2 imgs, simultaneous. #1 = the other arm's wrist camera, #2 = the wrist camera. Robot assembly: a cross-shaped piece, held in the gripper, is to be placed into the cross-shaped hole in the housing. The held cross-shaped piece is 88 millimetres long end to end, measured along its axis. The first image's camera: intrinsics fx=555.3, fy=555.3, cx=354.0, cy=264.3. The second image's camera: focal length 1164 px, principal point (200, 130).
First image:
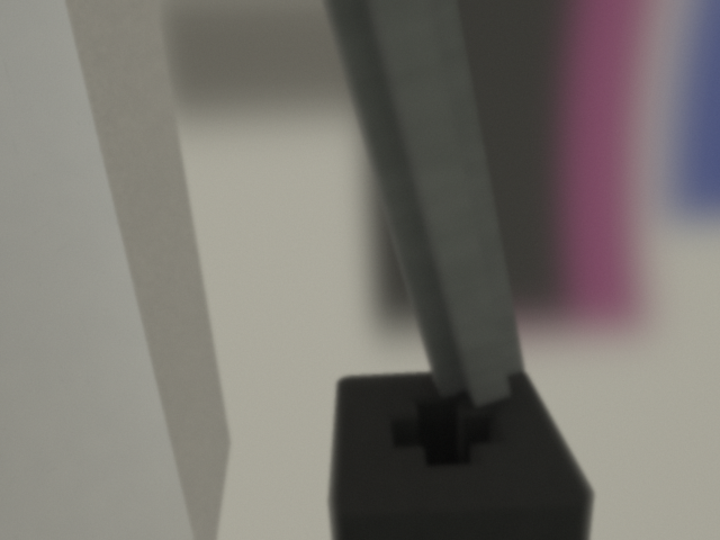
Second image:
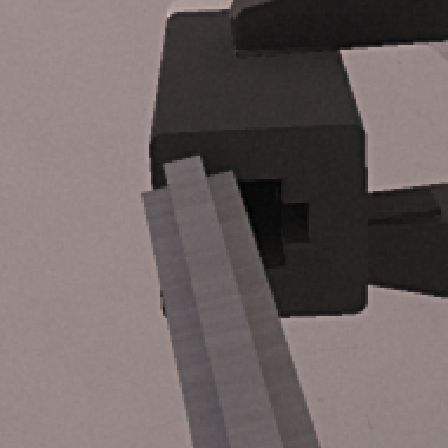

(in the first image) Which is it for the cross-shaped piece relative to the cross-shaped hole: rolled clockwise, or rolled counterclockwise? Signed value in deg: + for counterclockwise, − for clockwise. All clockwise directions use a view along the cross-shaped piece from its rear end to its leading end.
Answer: 8

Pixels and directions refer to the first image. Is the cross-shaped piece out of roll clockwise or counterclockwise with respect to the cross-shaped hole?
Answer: Counterclockwise

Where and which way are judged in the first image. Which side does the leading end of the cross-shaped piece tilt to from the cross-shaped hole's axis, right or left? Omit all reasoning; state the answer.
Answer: Right

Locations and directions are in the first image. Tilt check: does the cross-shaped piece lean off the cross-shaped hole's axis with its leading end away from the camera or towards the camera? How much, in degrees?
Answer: 12° away

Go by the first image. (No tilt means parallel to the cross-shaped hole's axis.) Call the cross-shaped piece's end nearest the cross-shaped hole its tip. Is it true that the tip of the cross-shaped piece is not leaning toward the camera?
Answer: Yes

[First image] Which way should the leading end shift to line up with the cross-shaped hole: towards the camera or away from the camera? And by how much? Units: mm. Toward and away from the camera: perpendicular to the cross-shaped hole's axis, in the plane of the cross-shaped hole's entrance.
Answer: 8 mm towards

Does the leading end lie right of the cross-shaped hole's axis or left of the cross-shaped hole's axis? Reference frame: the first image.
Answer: Right

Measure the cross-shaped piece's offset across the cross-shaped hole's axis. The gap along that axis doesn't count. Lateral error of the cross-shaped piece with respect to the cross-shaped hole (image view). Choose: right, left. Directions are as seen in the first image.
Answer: Right
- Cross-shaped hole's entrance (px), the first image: (443, 427)
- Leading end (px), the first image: (478, 376)
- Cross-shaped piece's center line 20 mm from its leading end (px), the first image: (438, 211)
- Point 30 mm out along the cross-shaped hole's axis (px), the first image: (440, 106)
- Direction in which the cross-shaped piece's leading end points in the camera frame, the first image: [0.28, 0.84, 0.46]
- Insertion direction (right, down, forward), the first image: [0.06, 0.94, 0.33]
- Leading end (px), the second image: (189, 193)
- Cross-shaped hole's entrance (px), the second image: (261, 226)
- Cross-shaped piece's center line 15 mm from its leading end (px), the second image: (216, 295)
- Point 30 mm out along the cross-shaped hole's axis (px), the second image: (274, 402)
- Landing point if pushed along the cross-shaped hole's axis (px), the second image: (189, 187)
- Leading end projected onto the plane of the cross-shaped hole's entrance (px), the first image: (478, 387)

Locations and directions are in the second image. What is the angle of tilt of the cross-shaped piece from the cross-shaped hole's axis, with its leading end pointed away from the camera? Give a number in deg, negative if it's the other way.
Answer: -13
